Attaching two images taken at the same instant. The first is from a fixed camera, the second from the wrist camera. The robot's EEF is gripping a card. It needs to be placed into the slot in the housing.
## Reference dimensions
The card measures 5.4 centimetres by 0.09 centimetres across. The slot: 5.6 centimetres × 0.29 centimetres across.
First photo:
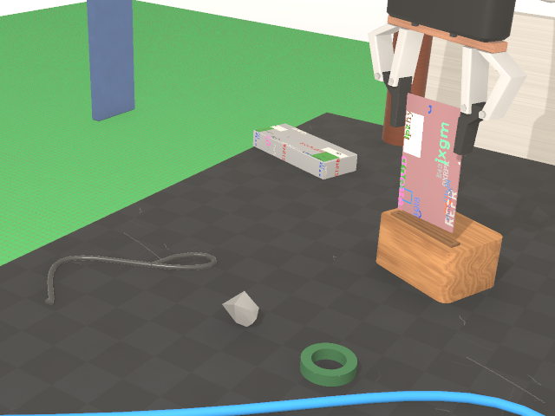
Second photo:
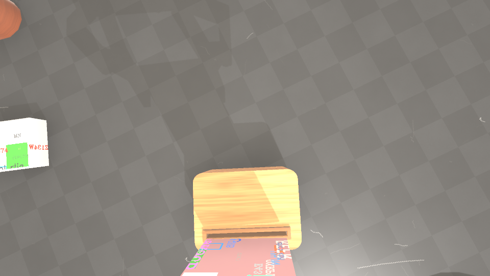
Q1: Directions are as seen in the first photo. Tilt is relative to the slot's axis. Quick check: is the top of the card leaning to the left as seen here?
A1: Yes.
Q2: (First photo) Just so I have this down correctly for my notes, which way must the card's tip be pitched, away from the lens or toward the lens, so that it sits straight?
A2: Away
